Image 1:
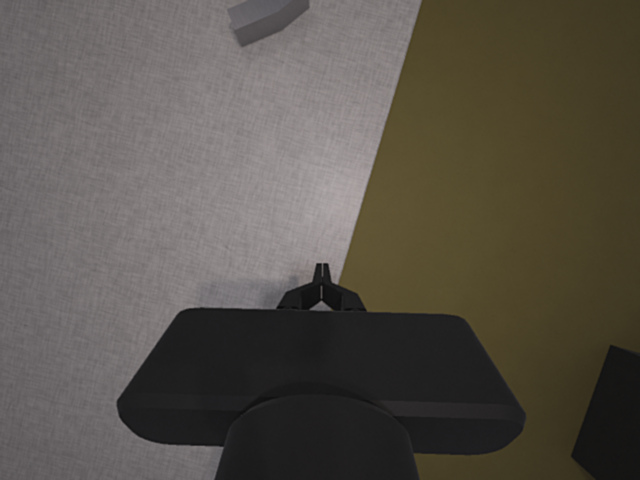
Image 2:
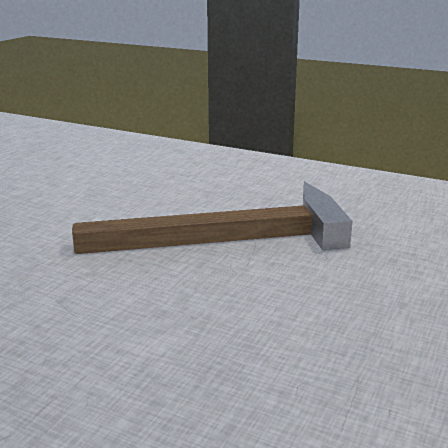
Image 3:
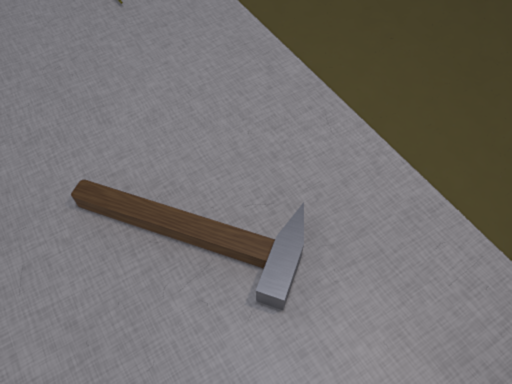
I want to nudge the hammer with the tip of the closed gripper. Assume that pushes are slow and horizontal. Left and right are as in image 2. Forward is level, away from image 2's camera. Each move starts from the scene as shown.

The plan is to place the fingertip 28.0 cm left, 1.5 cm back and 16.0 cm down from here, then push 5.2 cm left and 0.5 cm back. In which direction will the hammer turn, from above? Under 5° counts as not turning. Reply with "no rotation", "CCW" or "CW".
no rotation

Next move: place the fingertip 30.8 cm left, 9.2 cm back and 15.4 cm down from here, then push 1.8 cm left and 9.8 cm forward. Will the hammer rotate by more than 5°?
Yes.

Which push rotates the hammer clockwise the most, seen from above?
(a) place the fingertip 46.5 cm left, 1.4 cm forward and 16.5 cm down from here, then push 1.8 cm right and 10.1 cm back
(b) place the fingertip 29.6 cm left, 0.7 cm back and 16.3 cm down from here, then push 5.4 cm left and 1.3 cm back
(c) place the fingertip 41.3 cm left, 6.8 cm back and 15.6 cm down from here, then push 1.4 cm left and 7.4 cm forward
(c)
